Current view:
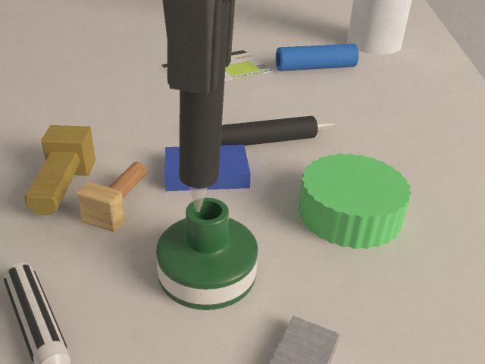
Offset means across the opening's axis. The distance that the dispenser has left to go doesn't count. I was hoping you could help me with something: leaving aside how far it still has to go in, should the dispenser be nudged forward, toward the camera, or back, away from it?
back
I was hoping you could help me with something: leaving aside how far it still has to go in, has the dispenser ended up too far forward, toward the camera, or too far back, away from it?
forward
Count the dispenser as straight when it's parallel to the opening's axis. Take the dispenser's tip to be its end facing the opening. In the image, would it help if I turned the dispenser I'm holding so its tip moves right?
Yes
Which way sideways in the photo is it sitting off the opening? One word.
left
